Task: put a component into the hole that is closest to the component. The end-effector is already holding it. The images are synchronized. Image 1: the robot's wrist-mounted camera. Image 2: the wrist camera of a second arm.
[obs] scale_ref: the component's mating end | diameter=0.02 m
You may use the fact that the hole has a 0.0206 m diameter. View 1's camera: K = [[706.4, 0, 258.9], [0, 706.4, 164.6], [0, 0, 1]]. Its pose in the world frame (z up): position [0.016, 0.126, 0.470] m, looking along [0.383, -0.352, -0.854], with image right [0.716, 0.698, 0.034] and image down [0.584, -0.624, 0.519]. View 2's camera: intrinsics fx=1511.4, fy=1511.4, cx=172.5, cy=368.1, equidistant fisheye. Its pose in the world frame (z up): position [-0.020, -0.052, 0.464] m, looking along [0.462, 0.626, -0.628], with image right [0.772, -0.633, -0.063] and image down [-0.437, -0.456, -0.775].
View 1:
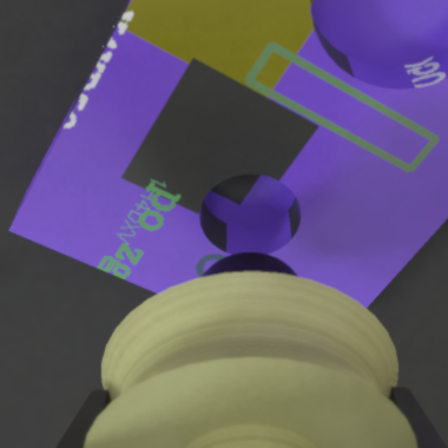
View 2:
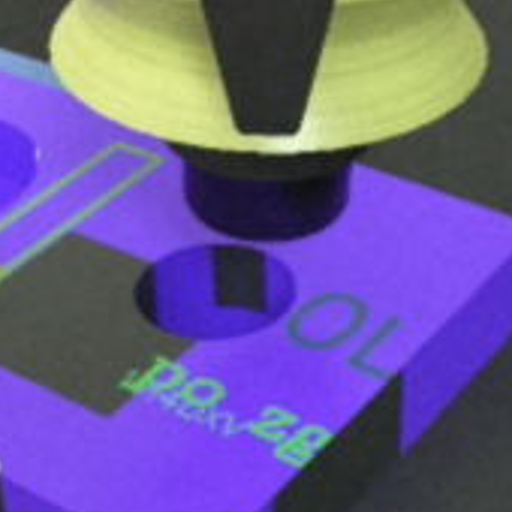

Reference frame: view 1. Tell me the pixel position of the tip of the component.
(249, 289)
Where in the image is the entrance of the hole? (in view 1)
(250, 217)
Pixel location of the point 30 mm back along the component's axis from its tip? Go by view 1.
(250, 425)
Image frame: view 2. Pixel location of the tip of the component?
(266, 196)
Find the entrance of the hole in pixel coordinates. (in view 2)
(215, 289)
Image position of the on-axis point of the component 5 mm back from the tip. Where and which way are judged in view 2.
(267, 161)
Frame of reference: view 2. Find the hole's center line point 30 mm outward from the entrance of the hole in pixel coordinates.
(203, 78)
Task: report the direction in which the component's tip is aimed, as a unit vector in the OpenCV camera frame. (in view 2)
[0.02, 0.76, 0.65]
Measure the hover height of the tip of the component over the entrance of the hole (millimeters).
14.2 mm
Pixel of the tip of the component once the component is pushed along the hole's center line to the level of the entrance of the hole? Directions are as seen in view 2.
(269, 292)
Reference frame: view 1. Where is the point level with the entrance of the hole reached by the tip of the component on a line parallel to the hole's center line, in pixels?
(248, 244)
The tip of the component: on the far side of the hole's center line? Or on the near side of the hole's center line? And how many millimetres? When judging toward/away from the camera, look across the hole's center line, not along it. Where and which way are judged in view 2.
near side, 1.1 mm
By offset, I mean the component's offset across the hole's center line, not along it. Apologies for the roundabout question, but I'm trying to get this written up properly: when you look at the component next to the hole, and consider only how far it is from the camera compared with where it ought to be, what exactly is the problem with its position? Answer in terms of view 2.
It's too close to the camera
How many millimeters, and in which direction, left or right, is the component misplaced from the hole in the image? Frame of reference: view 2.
6.8 mm, right
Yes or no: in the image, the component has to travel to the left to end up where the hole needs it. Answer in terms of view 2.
Yes
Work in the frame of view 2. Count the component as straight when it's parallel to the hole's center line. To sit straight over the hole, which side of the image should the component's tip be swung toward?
Right
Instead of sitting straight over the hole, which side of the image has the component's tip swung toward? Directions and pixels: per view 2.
Left
